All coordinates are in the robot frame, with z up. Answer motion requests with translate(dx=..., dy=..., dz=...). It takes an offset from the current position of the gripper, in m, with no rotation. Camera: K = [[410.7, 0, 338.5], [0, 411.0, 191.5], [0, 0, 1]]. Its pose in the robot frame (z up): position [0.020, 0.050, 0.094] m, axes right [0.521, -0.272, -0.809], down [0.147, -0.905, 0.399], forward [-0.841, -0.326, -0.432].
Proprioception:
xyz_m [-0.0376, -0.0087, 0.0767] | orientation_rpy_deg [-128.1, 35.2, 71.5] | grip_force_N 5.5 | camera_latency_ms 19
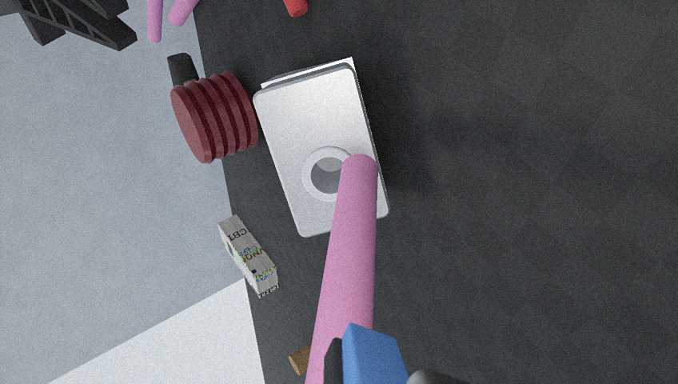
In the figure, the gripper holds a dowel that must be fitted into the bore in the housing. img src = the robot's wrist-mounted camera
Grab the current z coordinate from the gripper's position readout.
0.0767
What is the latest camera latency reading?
19 ms
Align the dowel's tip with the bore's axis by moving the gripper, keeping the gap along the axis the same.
translate(dx=-0.0058, dy=-0.0009, dz=0.0092)
